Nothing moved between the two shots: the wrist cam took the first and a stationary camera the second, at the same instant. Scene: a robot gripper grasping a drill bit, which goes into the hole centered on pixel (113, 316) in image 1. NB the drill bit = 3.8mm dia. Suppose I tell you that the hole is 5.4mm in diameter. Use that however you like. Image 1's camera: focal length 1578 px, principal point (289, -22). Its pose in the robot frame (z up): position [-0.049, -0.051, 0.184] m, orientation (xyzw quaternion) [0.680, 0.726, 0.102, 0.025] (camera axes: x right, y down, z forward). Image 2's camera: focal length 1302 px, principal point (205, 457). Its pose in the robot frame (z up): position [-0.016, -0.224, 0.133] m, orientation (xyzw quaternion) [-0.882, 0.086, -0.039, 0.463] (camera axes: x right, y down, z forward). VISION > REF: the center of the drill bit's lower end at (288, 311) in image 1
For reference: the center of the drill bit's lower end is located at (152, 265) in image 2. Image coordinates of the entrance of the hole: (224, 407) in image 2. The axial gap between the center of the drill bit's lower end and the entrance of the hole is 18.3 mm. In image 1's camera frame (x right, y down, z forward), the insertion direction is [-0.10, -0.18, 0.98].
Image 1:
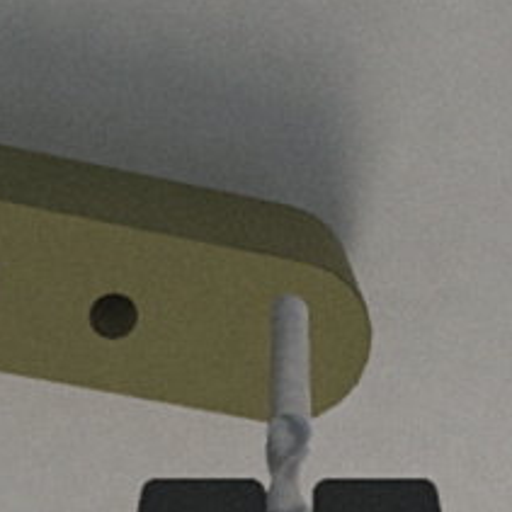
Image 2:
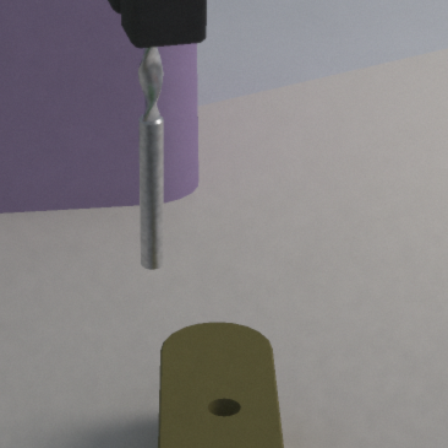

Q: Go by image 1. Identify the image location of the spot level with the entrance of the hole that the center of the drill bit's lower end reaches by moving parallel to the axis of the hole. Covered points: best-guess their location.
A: (271, 246)

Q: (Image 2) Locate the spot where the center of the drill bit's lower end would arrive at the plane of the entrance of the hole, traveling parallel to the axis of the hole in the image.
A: (155, 361)

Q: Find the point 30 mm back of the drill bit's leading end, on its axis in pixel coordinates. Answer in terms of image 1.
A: (288, 459)

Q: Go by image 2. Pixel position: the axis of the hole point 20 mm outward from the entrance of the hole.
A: (223, 297)

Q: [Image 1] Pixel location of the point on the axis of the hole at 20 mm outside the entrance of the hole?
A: (112, 396)

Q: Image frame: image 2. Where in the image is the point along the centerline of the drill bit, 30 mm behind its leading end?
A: (150, 92)

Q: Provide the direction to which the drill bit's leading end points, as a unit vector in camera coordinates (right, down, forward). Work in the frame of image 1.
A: [0.00, -0.19, 0.98]

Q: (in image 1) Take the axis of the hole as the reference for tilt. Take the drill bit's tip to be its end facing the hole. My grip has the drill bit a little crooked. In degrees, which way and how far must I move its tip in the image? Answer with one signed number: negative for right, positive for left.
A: 6°

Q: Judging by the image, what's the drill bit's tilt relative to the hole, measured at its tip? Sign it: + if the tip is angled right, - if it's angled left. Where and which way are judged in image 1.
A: 6°

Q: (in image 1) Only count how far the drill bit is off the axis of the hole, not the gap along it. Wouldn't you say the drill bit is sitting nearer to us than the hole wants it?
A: Yes

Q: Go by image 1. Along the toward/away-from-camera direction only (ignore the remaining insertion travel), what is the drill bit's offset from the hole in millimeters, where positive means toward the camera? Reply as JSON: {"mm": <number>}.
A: {"mm": 5.6}

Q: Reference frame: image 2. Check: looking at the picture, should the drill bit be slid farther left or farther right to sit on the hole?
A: Farther right

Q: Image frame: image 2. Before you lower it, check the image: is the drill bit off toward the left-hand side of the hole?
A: Yes
